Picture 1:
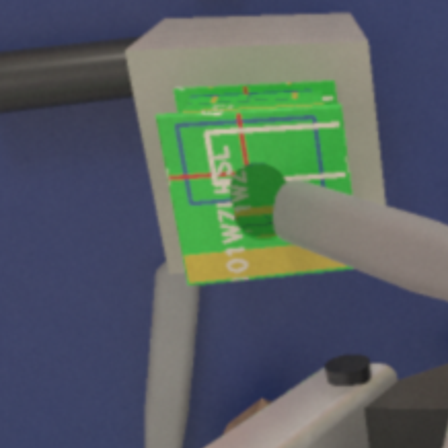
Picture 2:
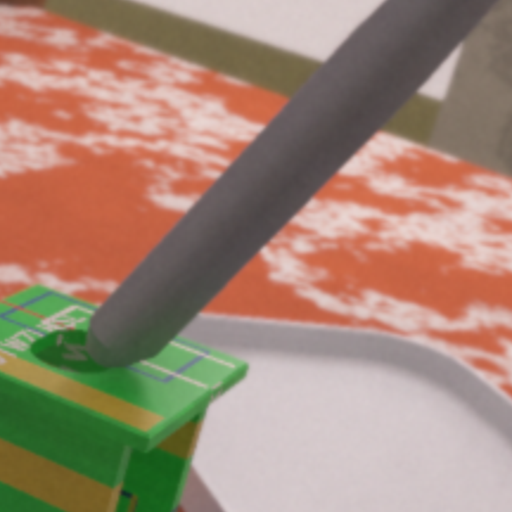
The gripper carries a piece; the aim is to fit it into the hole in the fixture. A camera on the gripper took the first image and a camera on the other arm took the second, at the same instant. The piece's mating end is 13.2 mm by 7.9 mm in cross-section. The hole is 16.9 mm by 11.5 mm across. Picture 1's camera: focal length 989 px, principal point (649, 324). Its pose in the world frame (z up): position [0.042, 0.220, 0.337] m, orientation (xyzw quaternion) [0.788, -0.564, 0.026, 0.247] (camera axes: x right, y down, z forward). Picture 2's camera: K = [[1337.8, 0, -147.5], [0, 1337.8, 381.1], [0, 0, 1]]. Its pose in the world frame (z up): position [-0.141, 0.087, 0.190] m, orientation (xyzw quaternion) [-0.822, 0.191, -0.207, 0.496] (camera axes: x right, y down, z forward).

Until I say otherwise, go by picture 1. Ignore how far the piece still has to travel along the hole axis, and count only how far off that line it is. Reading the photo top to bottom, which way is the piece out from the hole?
Toward the bottom
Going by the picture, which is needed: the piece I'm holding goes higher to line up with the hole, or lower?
higher
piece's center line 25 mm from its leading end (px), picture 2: (228, 226)
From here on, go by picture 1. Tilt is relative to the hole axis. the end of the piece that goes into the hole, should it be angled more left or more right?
right
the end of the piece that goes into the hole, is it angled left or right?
left
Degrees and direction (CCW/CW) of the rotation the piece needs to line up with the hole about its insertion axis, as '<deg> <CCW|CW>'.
18 CCW
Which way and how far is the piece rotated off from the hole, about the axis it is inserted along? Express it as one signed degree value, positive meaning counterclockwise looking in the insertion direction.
-18°
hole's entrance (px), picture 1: (261, 202)
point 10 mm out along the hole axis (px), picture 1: (259, 214)
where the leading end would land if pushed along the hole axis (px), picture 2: (104, 364)
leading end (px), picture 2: (106, 354)
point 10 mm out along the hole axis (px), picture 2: (94, 284)
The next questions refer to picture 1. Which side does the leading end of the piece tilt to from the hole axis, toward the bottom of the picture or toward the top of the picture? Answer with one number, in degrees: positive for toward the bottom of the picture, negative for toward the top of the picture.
2
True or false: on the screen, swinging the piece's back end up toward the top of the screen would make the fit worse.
True
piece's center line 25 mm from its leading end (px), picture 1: (345, 228)
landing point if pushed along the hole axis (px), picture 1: (285, 206)
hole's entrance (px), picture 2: (78, 350)
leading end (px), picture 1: (285, 207)
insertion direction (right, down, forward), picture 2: [-0.15, 0.89, 0.42]
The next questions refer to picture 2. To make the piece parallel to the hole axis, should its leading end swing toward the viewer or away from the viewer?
toward
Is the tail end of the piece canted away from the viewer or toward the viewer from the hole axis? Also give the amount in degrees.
toward, 9°
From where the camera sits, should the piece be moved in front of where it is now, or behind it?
behind
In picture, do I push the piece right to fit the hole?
No
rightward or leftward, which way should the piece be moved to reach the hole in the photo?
leftward
